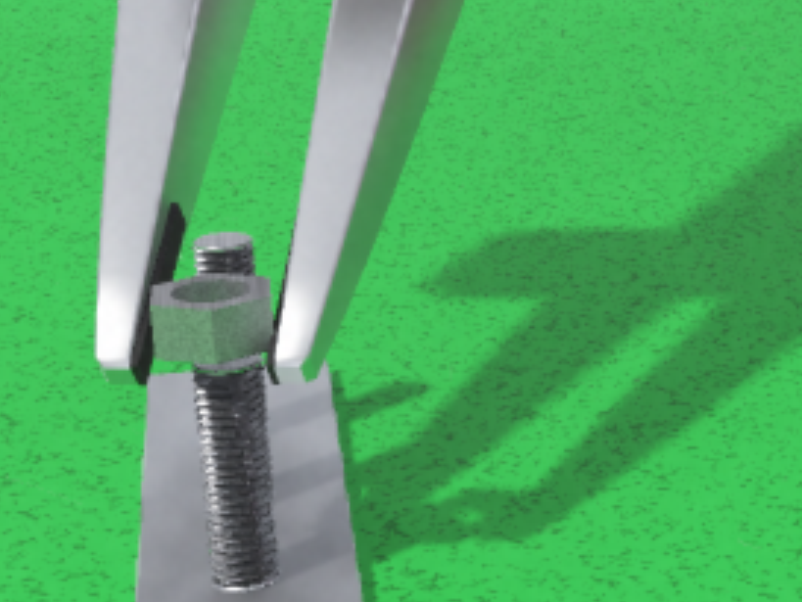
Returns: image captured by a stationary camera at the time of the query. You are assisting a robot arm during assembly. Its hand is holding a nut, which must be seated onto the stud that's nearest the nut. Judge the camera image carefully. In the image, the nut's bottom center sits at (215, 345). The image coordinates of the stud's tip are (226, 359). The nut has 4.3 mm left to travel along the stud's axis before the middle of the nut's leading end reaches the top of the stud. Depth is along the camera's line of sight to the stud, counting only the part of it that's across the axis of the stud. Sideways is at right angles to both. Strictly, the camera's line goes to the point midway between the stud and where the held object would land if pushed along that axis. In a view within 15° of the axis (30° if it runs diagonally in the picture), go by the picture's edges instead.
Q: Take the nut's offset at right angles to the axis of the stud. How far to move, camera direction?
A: 3.9 mm away from the camera.
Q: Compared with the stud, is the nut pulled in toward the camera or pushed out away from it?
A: Pulled in
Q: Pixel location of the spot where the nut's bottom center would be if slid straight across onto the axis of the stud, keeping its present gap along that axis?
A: (224, 337)
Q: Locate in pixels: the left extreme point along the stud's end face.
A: (191, 362)
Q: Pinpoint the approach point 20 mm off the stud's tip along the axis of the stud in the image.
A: (217, 254)
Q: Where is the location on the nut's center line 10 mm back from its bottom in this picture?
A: (211, 292)
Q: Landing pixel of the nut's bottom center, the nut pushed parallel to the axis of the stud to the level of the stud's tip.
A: (217, 367)
